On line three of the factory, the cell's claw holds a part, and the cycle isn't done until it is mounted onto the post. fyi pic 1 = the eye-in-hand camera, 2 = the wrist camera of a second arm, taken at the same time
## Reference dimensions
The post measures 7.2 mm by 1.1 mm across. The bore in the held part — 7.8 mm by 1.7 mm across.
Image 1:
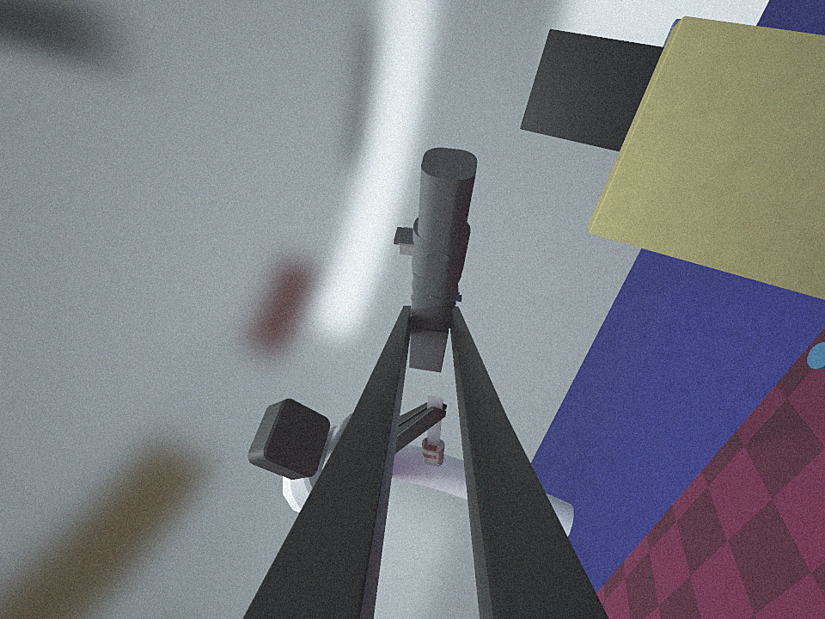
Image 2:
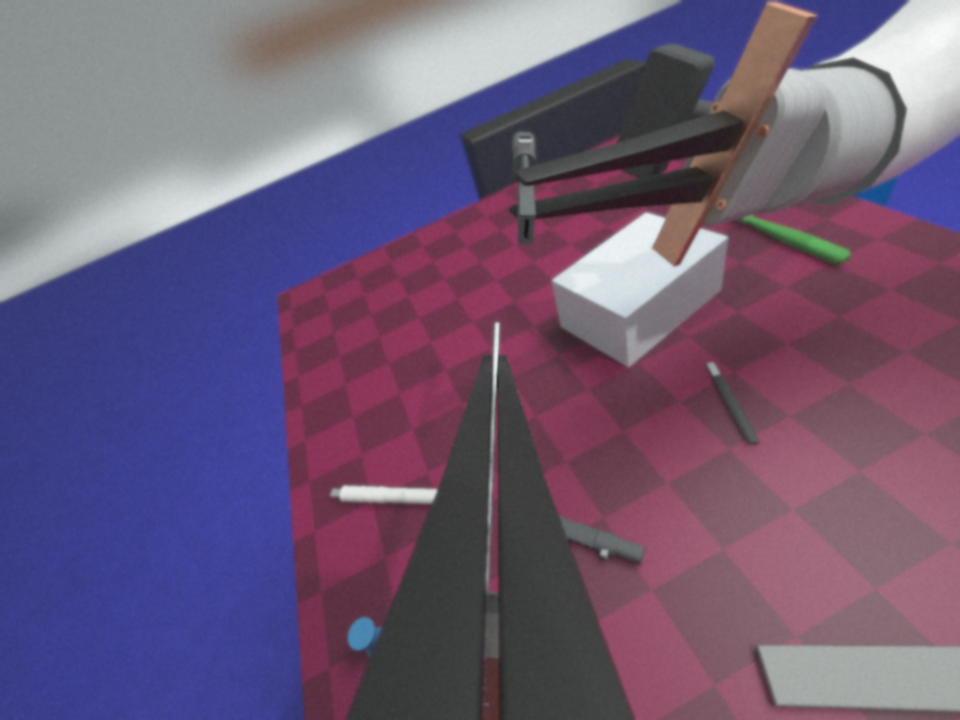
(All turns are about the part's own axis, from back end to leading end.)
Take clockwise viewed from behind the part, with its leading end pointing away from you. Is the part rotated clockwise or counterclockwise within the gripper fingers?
clockwise
